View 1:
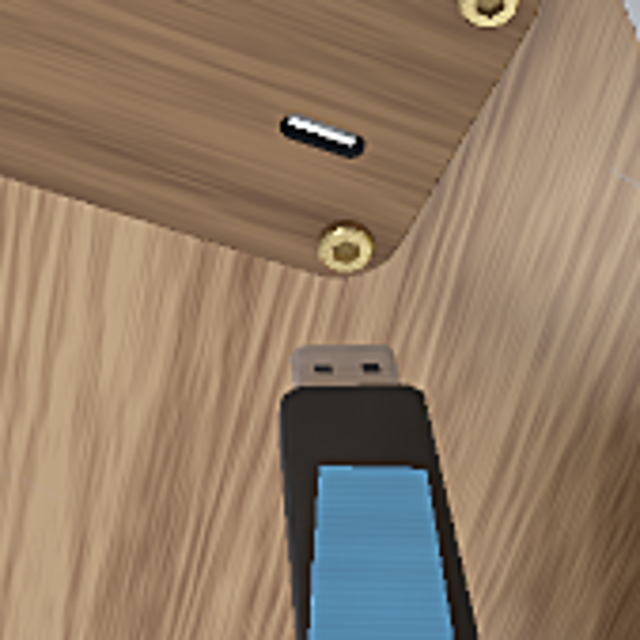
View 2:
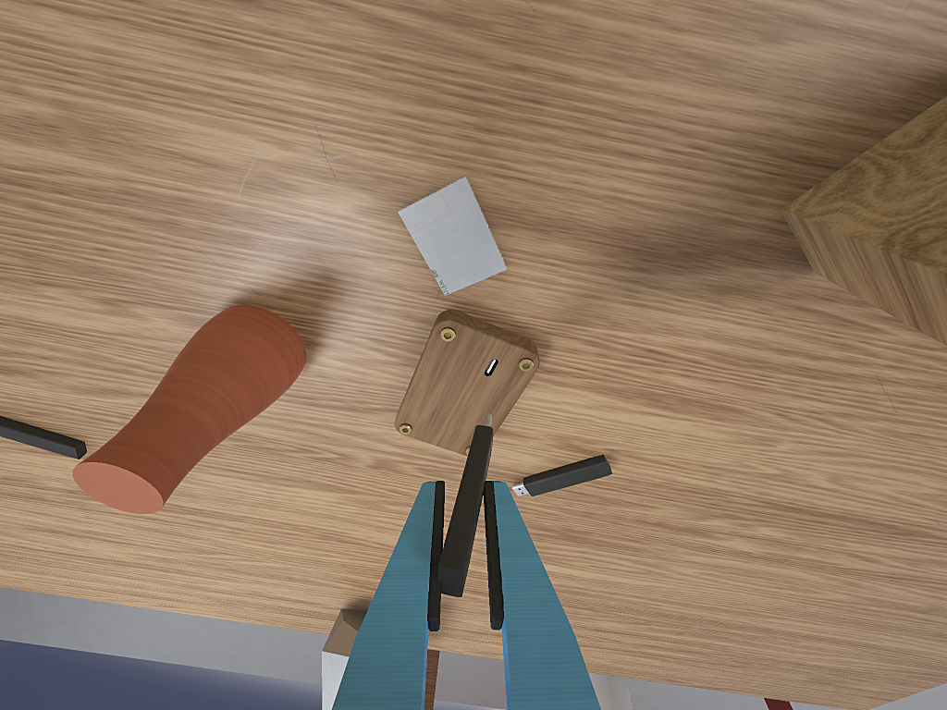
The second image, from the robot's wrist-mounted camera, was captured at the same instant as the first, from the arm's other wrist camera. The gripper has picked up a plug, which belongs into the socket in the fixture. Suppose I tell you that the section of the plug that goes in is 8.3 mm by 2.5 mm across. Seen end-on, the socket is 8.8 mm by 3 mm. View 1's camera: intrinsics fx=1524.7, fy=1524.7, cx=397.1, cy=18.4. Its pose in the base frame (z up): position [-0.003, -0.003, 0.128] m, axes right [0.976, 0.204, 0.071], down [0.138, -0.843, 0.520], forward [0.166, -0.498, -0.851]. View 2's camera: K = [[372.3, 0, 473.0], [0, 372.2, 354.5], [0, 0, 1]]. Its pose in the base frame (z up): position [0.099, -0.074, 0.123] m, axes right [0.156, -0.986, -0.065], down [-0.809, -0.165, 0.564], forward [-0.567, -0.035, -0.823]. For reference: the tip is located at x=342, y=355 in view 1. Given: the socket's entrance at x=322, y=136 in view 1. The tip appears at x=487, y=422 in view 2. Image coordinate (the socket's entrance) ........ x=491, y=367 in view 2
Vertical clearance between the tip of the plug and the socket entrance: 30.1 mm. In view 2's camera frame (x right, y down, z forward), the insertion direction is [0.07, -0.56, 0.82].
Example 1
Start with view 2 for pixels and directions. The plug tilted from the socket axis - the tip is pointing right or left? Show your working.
Tip at x=487, y=422
30 mm back along its center line: x=468, y=503
If it were straight, that would be at x=483, y=509
The difference has a component of 14.9 px left
At about 4.05 px/mm, that's 14.9 / 4.05 = 3.7 mm
Its back end leans asin(3.7 / 30) = 7° that way, so its tip points right
Answer: Right

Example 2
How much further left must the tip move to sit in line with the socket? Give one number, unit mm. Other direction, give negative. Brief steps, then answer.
Tip at x=487, y=422, socket at x=491, y=367
Gap along the axis ≈ 30.1 mm
Pushed straight in, it lands at x=490, y=366
Its miss has a component of 1.0 px left
Scale that way ≈ 2.63 px/mm
Offset = 1.0 / 2.63 = 0.4 mm
Answer: -0.4

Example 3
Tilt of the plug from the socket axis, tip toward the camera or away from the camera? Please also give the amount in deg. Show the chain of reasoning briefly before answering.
Tip at x=487, y=422
30 mm back along its center line: x=468, y=503
If it were straight, that would be at x=483, y=509
The difference has a component of 3.5 px toward the camera
At about 2.41 px/mm, that's 3.5 / 2.41 = 1.5 mm
Its back end leans asin(1.5 / 30) = 3° that way, so its tip points away from the camera
Answer: Away, 3°

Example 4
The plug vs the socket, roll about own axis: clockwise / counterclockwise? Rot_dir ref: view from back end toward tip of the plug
Counterclockwise

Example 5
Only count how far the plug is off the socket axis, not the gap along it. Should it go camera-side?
No.

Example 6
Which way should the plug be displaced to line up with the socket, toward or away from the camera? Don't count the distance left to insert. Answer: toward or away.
away

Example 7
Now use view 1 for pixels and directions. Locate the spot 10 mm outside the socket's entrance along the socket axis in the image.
x=326, y=201

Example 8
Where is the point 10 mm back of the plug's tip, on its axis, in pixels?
x=355, y=439

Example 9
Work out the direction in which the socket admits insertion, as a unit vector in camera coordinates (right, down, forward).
[-0.07, -0.52, 0.85]

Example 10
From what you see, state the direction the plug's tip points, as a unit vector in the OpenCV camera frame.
[-0.13, -0.41, 0.90]

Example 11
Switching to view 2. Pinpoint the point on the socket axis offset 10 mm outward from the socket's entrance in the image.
x=490, y=384

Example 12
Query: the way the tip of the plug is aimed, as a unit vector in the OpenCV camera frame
[0.19, -0.51, 0.84]

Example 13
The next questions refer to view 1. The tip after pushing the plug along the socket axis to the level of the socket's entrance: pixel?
x=329, y=133
